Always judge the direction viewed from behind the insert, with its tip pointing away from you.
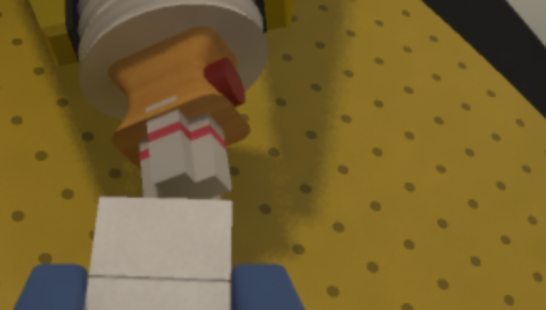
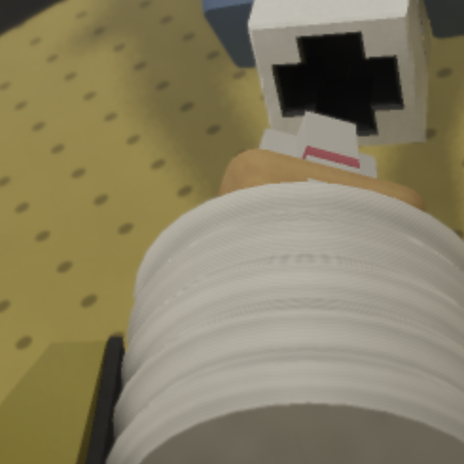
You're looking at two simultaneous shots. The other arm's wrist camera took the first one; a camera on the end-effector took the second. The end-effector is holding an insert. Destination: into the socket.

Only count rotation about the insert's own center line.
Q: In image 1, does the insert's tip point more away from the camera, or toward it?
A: Toward
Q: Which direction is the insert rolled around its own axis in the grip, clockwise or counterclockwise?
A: Clockwise
